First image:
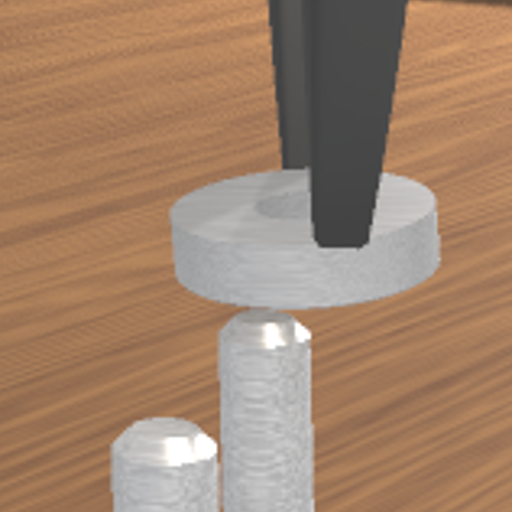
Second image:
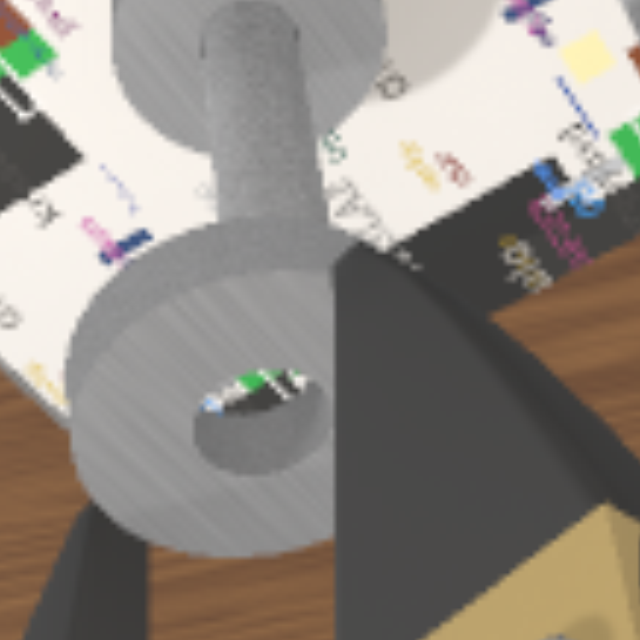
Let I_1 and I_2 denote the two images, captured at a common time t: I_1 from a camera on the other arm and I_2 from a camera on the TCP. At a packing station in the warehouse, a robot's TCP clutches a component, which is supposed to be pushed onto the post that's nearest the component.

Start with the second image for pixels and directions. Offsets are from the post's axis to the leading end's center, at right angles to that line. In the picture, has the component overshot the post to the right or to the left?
It has overshot to the left.

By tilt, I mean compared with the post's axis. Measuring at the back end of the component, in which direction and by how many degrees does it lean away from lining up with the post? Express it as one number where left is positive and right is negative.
-5°

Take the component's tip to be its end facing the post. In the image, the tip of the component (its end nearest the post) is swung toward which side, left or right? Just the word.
left

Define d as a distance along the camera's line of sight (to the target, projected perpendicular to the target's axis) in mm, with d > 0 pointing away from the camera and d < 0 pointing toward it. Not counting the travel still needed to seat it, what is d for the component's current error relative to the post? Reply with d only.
-3.4

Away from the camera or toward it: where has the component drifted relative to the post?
Toward it
